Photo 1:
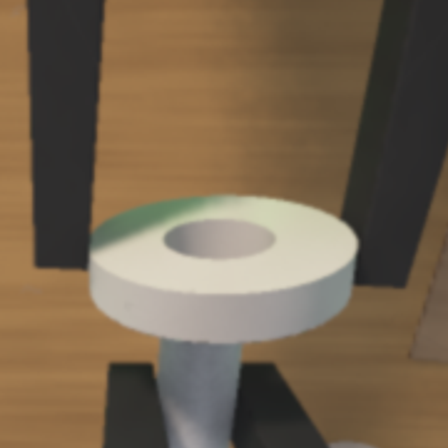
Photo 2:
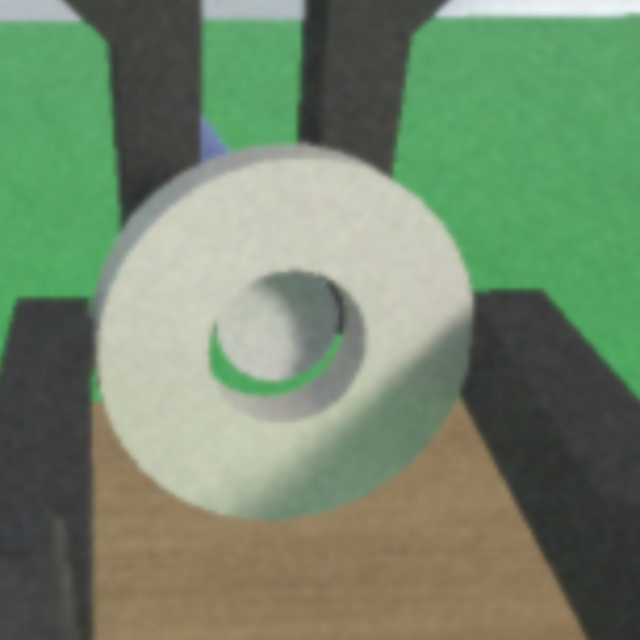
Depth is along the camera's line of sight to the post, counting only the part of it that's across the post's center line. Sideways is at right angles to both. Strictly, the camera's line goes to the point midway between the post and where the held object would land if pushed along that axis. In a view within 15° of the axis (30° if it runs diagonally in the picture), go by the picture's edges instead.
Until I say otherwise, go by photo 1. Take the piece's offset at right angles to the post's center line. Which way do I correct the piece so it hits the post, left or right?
left

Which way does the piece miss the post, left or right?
right

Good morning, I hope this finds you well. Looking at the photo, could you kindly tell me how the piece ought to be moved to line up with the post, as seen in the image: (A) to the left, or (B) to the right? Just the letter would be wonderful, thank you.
A

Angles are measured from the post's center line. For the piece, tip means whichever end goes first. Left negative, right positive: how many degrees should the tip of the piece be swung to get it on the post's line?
-3°

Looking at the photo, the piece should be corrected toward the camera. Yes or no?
No
